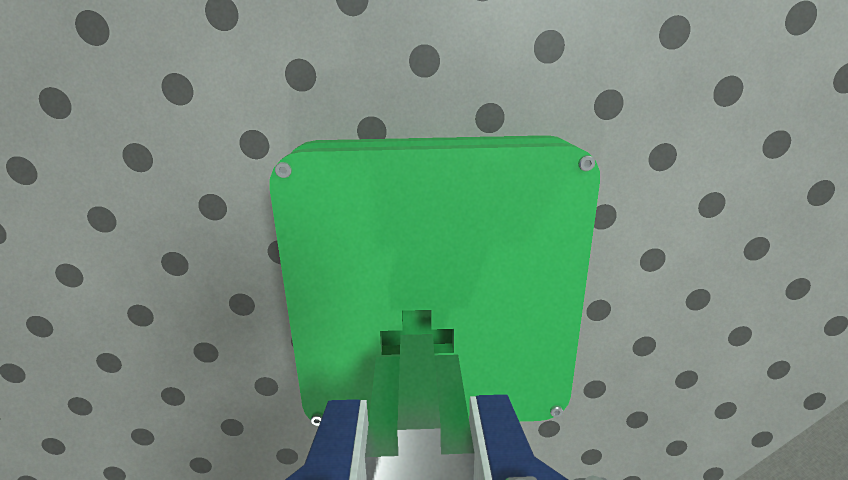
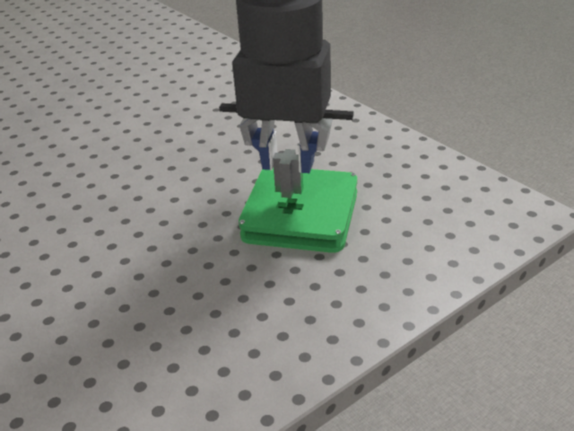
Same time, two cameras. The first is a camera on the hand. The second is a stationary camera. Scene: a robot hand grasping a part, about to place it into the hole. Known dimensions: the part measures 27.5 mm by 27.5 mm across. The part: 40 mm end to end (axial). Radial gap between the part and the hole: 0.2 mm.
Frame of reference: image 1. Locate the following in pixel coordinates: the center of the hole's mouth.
(417, 342)

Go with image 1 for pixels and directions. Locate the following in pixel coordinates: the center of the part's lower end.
(417, 368)

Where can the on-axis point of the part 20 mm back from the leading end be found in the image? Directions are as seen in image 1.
(418, 411)

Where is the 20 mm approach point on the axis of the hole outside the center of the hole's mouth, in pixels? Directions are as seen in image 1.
(418, 376)

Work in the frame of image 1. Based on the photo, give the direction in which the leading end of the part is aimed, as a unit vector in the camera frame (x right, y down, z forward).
[-0.03, -0.37, 0.93]

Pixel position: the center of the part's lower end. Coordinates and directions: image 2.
(289, 190)

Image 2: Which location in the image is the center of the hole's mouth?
(289, 205)

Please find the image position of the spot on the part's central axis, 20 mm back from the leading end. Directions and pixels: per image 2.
(288, 173)

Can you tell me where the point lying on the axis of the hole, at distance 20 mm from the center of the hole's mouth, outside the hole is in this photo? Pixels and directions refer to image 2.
(289, 190)

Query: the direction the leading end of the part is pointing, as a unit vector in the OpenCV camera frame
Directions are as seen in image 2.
[0.05, 0.80, 0.60]

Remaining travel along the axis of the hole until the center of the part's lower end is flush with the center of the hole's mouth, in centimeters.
1.84 cm

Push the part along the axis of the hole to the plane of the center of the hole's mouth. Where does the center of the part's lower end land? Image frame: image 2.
(290, 204)

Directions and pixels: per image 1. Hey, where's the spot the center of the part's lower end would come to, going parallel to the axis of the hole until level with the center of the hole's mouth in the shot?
(416, 337)

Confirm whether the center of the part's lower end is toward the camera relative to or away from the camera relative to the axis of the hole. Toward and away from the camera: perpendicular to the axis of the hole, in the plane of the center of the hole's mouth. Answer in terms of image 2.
Away

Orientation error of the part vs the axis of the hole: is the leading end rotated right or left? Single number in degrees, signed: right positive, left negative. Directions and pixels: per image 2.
0

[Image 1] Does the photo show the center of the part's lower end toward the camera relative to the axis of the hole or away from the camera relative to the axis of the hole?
Toward

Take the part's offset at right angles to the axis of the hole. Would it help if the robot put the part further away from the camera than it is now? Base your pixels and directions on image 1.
Yes

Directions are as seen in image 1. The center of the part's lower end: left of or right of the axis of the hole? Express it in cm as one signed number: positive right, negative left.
-0.02
